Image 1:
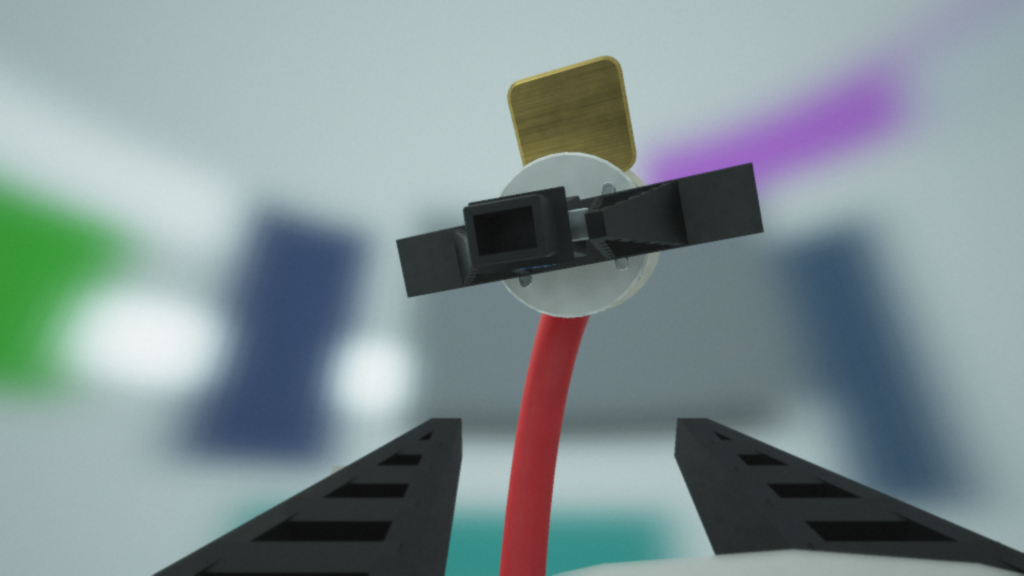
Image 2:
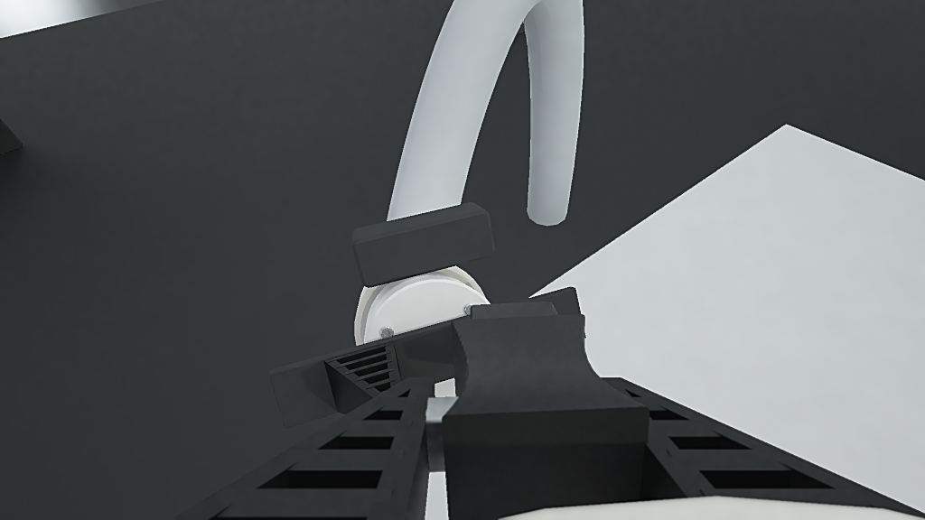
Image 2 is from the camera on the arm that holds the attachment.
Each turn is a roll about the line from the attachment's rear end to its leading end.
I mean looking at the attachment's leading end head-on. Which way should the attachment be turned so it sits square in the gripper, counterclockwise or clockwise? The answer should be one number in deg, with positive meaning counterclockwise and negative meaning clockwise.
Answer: 3

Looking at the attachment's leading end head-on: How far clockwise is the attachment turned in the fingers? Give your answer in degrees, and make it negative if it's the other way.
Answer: 3

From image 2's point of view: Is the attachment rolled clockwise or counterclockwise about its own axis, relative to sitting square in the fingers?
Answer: counterclockwise
